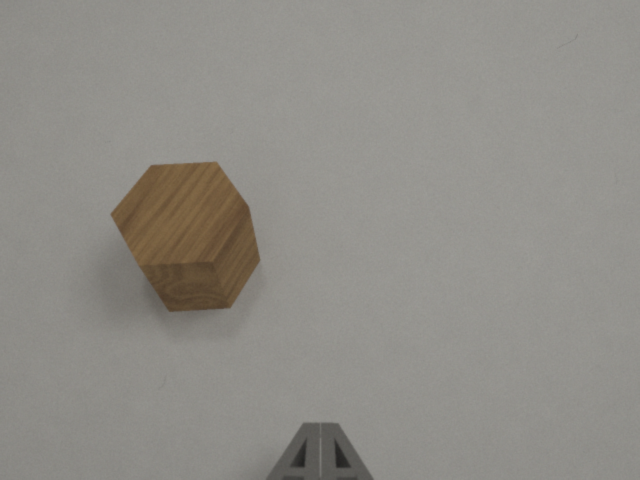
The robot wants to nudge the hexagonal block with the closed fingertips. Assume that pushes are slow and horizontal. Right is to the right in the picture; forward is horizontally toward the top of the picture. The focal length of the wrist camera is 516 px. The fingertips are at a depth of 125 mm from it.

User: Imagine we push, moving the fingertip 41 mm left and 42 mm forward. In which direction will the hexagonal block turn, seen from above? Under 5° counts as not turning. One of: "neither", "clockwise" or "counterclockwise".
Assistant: clockwise

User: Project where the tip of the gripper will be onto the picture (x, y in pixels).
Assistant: [175, 275]

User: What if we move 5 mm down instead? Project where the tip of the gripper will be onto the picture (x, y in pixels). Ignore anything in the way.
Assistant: [320, 436]

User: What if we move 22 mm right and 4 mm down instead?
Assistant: [410, 435]

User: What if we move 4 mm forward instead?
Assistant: [320, 417]

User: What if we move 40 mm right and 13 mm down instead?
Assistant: [471, 441]
